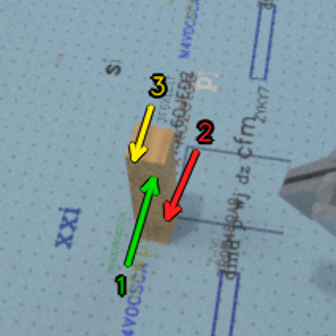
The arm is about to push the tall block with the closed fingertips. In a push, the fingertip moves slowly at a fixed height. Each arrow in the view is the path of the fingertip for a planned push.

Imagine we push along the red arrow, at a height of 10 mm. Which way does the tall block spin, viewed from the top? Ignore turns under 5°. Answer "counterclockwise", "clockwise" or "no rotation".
clockwise
